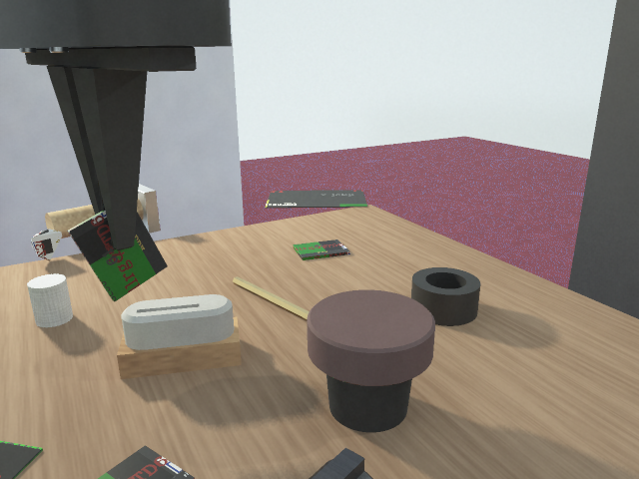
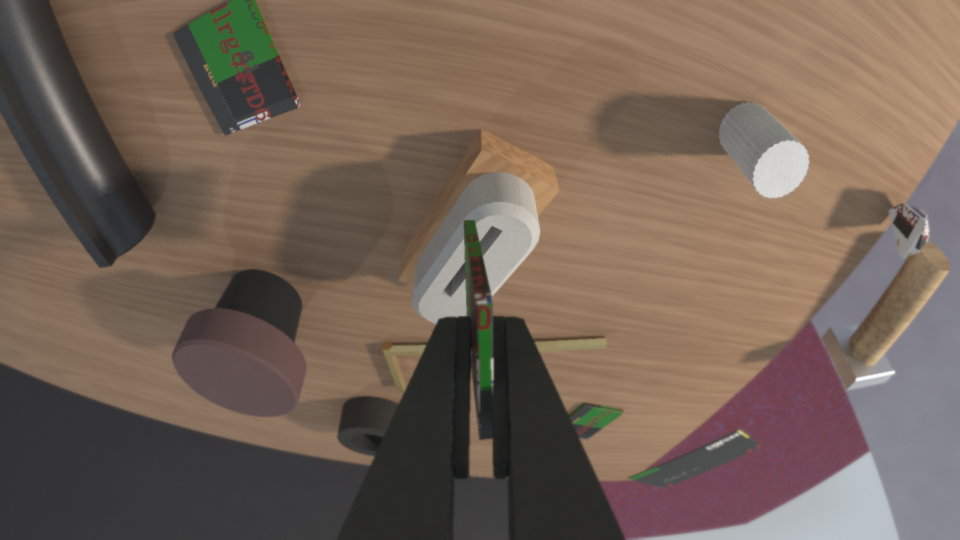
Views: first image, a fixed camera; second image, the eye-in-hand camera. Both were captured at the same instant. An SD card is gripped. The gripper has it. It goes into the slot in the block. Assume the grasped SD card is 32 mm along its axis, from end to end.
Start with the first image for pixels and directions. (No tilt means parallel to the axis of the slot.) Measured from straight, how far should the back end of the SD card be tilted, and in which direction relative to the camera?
3°, away from the camera
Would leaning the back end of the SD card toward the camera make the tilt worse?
Yes
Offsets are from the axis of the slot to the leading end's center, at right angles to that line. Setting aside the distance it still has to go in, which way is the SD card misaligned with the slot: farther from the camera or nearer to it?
Nearer
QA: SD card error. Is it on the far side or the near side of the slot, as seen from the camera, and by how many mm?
Near side, 3.0 mm
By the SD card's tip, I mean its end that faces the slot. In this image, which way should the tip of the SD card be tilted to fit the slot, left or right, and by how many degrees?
Left, 20 degrees
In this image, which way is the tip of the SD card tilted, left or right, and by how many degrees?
Right, 20 degrees
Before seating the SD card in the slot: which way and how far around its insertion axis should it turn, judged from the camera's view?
clockwise 30°
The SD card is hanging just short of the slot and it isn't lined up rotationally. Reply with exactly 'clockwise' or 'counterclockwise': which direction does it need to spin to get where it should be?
clockwise
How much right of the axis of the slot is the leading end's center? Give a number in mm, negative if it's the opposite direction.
-9.0
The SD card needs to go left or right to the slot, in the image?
Right
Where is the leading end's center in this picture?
(141, 283)
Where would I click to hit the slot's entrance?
(168, 308)
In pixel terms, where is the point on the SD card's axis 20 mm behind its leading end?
(115, 240)
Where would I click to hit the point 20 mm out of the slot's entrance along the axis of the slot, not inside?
(162, 263)
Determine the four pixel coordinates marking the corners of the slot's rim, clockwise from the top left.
(137, 309), (199, 303), (199, 306), (136, 313)
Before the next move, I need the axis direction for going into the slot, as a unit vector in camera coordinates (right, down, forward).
[0.01, 0.94, 0.34]
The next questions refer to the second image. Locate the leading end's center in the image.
(470, 277)
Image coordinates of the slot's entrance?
(469, 264)
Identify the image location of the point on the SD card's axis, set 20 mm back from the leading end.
(478, 332)
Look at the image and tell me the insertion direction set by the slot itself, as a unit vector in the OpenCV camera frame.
[0.00, -0.70, 0.71]
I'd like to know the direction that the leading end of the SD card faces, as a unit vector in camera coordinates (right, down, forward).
[-0.08, -0.43, 0.90]
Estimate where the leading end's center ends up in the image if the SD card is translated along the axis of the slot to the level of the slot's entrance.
(471, 232)
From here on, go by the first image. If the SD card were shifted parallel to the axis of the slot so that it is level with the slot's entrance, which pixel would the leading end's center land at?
(145, 315)
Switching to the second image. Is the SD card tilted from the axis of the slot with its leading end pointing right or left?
Left
